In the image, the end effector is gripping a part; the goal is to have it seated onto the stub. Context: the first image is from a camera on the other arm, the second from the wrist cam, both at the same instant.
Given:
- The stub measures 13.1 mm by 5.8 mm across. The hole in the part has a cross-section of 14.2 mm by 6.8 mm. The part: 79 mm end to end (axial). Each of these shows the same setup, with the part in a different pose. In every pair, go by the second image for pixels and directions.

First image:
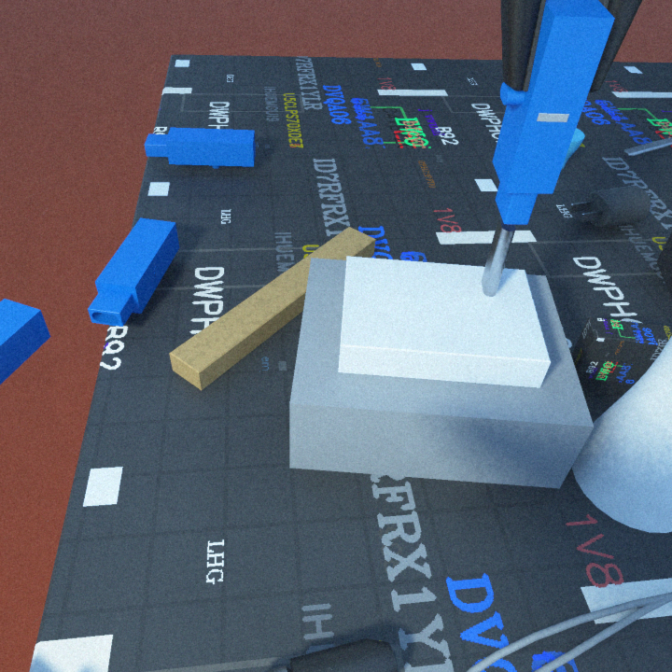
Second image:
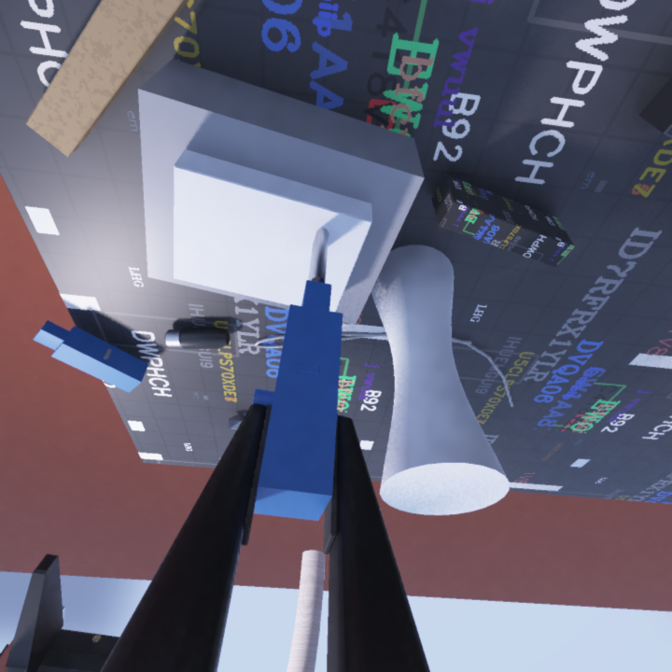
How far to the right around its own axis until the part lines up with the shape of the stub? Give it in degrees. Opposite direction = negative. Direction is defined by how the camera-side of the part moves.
5
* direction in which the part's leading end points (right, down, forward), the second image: [0.05, -0.76, 0.64]

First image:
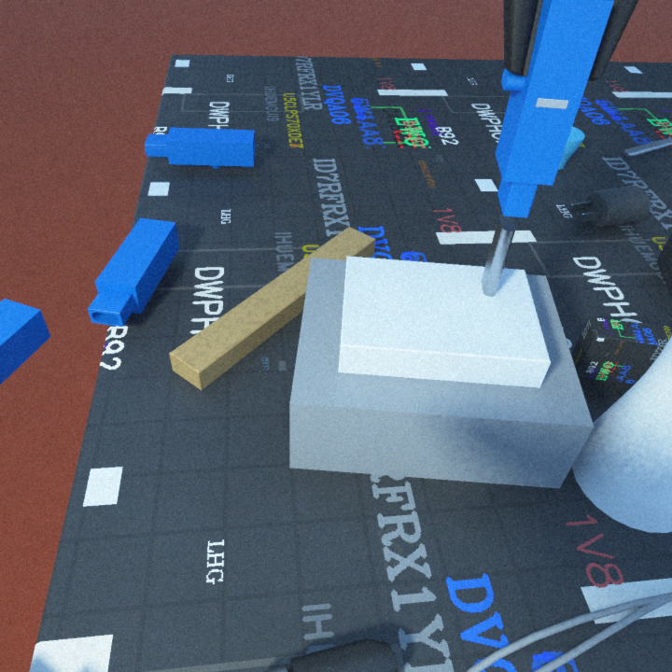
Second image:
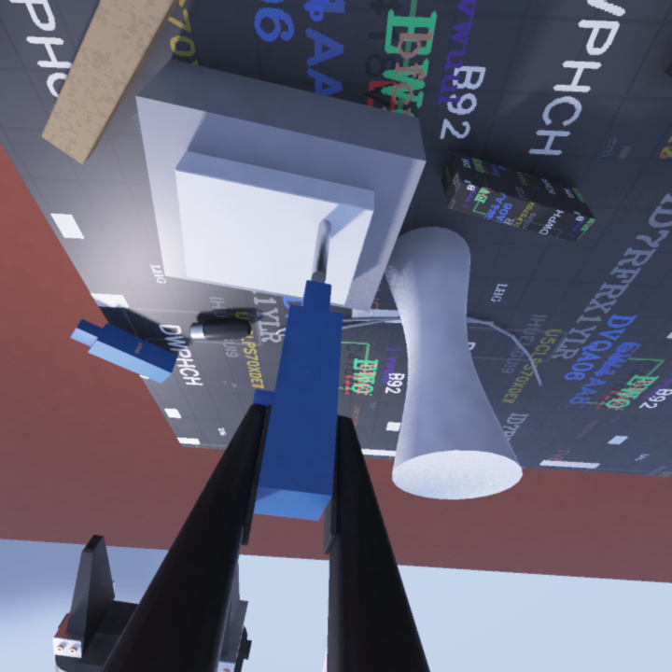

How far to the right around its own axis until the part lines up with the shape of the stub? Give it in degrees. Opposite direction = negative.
0
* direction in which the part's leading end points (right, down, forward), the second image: [0.05, -0.76, 0.64]

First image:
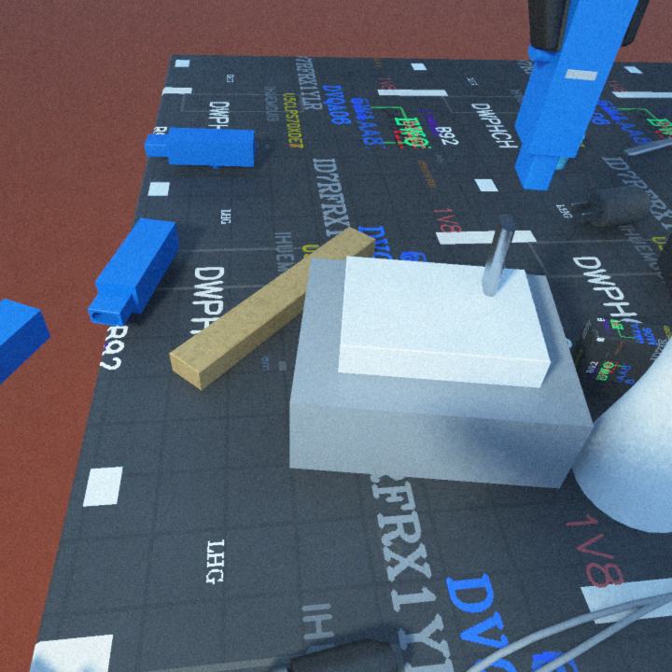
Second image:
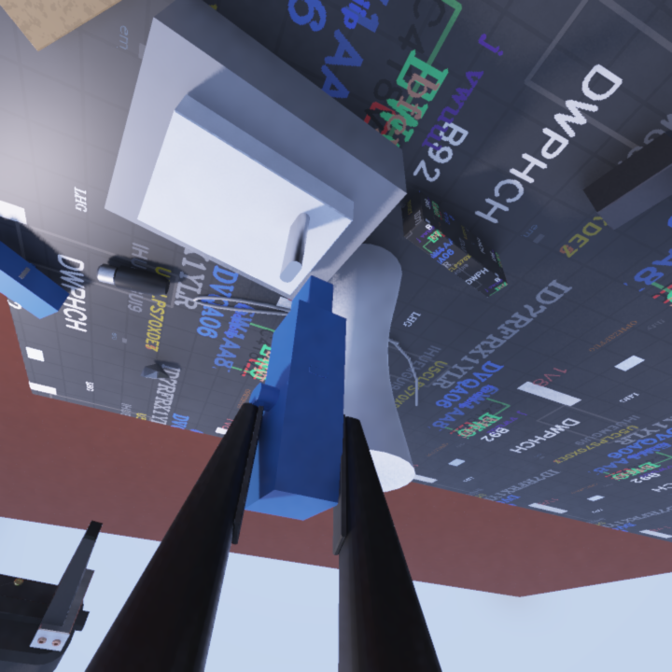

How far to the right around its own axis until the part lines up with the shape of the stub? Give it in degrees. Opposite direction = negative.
4
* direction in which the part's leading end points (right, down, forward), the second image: [0.04, -0.79, 0.61]

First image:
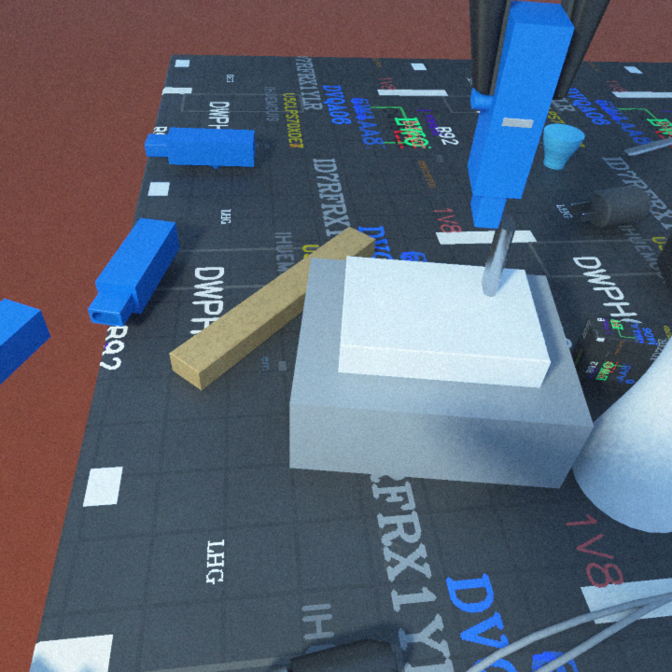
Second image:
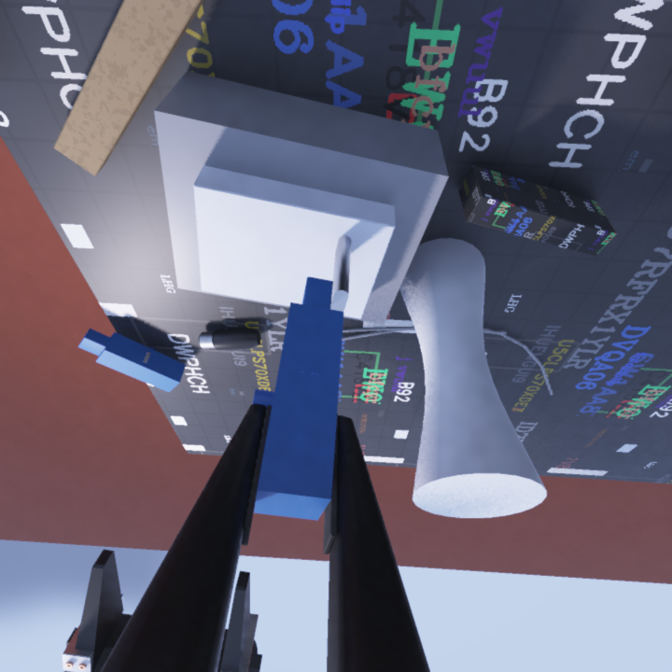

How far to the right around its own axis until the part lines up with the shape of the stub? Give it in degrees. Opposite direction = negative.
0
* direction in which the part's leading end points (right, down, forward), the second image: [0.06, -0.79, 0.61]

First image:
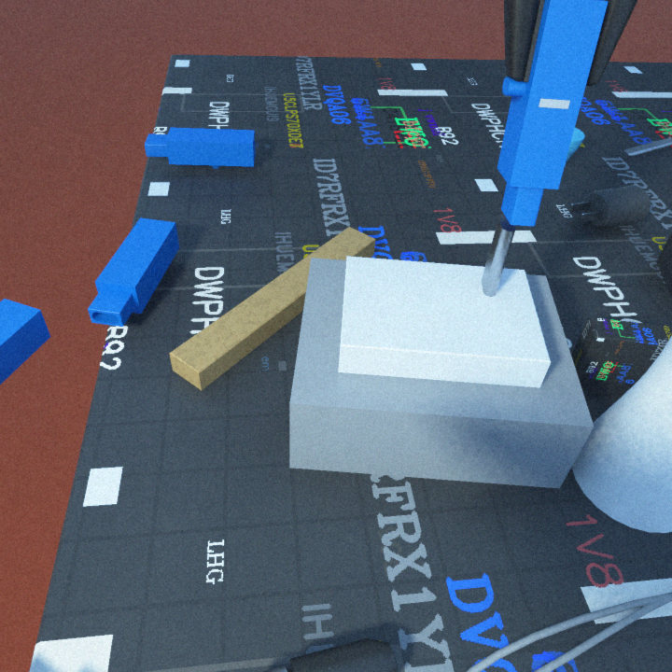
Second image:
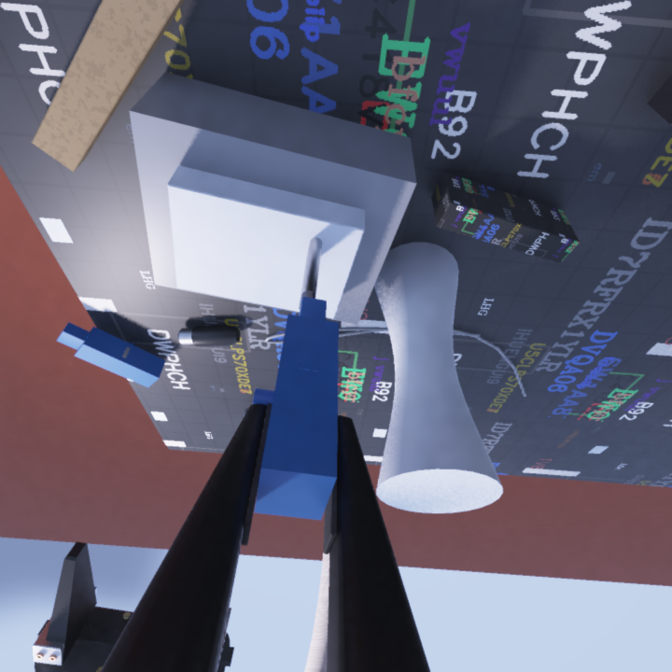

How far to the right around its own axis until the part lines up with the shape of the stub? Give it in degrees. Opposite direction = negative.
2
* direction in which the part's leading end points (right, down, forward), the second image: [0.01, -0.63, 0.77]
